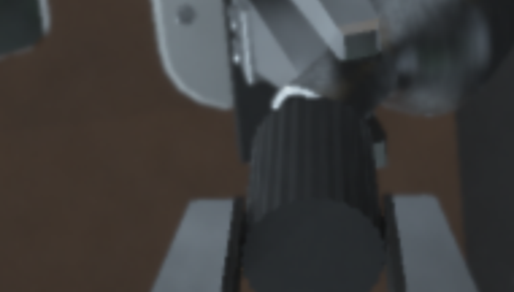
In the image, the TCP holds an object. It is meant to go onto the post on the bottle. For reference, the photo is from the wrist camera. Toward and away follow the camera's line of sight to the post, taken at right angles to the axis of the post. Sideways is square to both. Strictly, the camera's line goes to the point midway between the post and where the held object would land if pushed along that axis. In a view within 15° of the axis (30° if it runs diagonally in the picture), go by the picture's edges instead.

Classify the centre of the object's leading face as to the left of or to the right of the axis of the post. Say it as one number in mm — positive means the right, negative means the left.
3.1
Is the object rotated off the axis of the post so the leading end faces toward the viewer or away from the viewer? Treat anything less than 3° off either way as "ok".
Away
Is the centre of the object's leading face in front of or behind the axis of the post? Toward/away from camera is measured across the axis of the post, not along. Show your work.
Leading end at (313, 148), post at (305, 123)
Gap along the axis ≈ 5.3 mm
Pushed straight on, it lands at (334, 127)
Its miss has a component of 19.1 px toward the viewer
Scale that way ≈ 5.02 px/mm
Offset = 19.1 / 5.02 = 3.8 mm
=> In front
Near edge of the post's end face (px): (325, 102)
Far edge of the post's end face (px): (286, 143)
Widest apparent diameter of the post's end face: 83 px
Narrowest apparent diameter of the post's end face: 56 px
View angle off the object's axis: 36°
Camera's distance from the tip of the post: 12.5 cm
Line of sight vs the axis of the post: 48°
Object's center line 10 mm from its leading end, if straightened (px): (269, 194)
